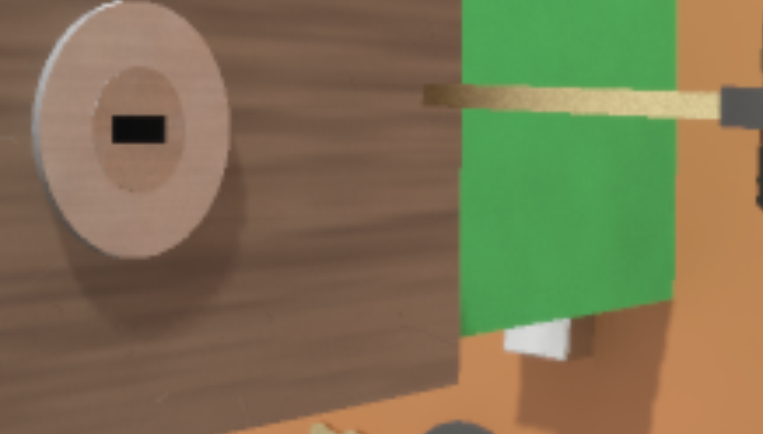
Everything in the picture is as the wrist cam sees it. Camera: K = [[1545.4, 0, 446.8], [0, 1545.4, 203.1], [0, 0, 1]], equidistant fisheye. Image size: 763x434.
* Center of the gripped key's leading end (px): [429, 95]
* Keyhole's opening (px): [139, 129]
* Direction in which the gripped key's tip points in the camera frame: [-0.81, -0.07, 0.59]
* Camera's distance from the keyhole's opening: 15.7 cm
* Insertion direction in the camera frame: [-0.80, -0.04, 0.59]
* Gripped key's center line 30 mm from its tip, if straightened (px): [711, 94]
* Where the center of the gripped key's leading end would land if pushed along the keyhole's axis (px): [226, 97]

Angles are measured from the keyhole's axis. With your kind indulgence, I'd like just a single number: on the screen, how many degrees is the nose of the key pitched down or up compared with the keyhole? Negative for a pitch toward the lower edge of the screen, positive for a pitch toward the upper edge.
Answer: +2°

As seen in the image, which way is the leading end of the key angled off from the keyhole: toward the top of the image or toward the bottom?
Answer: top

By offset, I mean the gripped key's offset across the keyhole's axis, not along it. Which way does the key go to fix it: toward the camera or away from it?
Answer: Toward the camera, 12 mm.

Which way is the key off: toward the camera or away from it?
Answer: Away from the camera, 12 mm.
